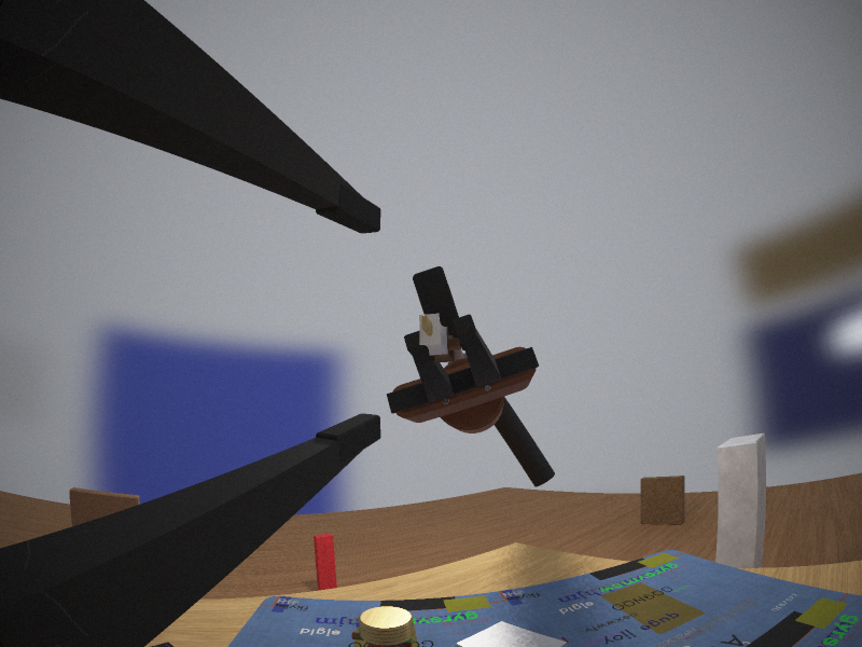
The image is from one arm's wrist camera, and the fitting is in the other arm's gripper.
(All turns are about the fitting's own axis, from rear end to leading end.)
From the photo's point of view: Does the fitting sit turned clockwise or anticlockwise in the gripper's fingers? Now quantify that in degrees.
clockwise, 15°
